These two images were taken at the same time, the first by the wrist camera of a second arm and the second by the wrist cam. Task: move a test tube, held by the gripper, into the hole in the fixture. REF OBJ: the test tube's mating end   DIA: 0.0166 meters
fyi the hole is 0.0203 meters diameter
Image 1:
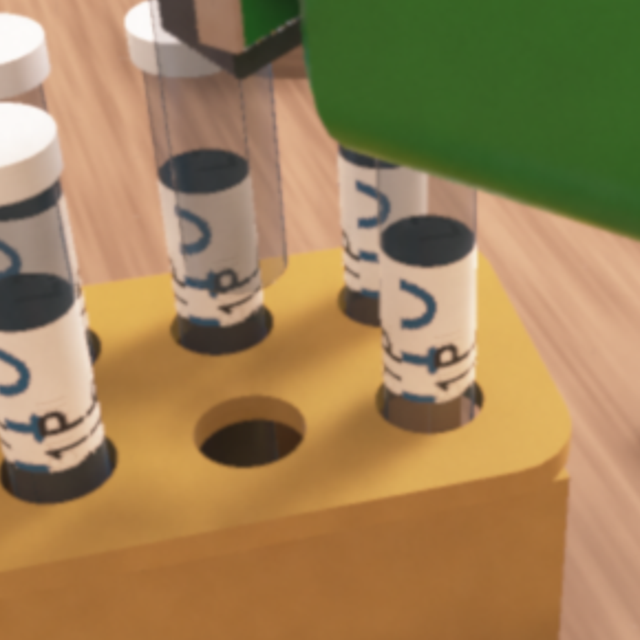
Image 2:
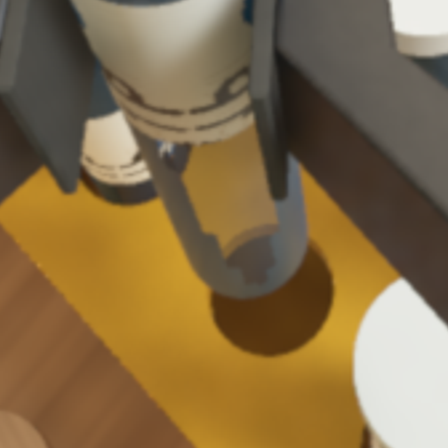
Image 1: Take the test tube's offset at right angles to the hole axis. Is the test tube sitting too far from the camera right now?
No
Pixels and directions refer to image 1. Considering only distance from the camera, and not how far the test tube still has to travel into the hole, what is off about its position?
It is too close to the camera
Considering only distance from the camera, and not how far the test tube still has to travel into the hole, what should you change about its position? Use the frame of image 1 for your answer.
Move it farther from the camera
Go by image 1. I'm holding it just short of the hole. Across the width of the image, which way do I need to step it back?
To the left.
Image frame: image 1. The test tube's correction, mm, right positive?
-0.9 mm
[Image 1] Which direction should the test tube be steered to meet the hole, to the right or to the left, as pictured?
It should be steered to the left.
